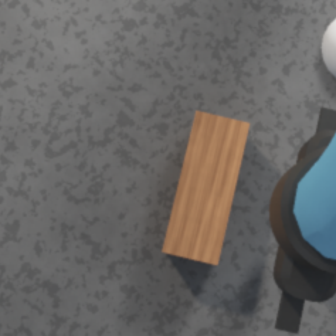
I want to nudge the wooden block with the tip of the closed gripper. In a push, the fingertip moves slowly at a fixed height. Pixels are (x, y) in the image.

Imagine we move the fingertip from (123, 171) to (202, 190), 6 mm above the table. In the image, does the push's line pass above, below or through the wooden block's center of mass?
Through it

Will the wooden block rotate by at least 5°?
No
